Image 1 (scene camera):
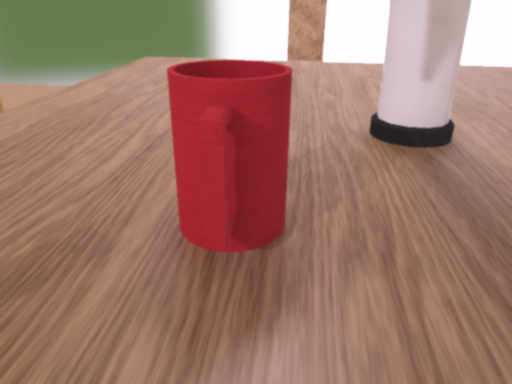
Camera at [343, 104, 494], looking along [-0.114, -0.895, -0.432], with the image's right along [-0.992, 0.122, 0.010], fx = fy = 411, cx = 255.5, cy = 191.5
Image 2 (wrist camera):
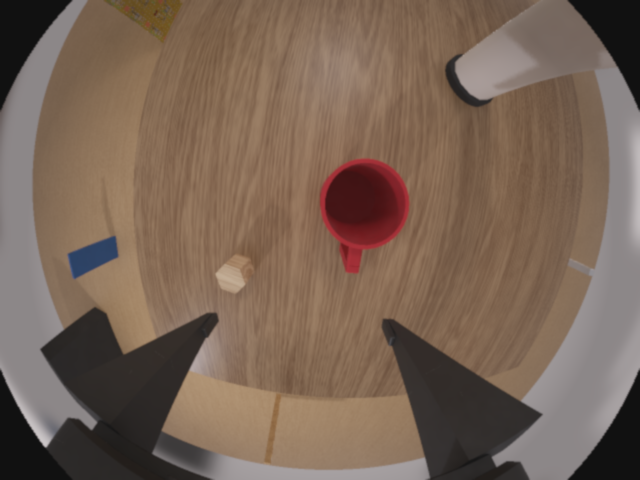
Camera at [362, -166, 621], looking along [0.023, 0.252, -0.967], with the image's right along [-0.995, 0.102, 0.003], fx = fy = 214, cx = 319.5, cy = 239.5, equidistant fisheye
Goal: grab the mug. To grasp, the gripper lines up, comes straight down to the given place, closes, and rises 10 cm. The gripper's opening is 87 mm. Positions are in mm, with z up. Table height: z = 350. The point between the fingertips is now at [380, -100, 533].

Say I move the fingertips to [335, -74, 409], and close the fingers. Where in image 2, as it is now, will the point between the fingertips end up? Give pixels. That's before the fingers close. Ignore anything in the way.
[353, 269]

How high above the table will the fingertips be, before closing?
59 mm

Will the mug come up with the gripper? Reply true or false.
false
